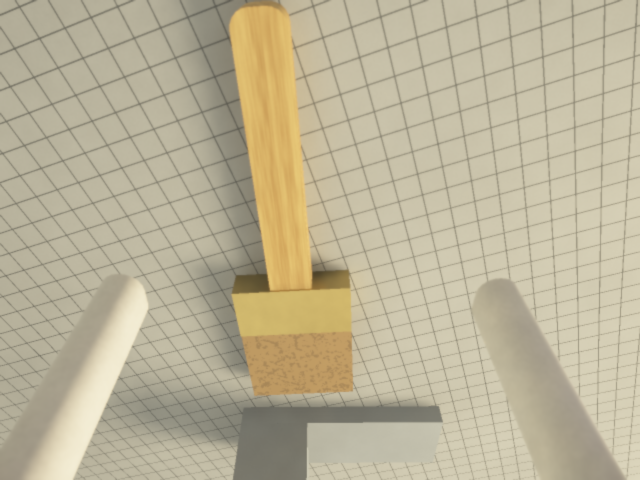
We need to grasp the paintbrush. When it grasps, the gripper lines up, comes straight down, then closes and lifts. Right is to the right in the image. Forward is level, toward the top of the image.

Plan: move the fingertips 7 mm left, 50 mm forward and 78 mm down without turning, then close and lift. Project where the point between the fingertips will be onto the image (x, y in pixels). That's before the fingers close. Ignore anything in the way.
(287, 12)

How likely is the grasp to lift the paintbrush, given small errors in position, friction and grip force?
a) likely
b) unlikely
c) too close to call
c
